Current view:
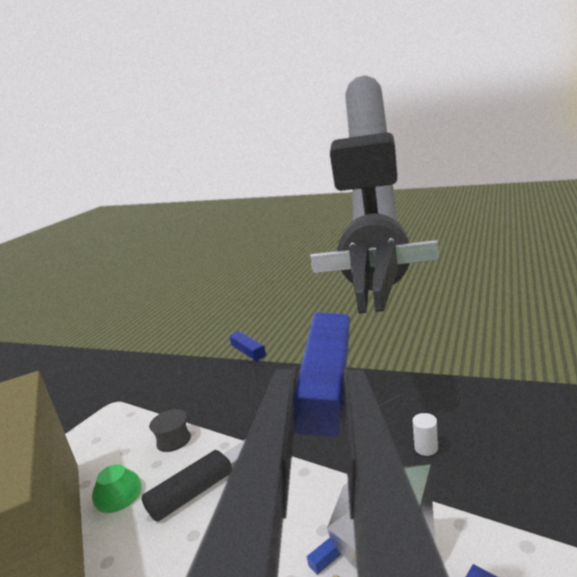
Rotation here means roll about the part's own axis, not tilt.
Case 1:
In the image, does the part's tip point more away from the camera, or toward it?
Away
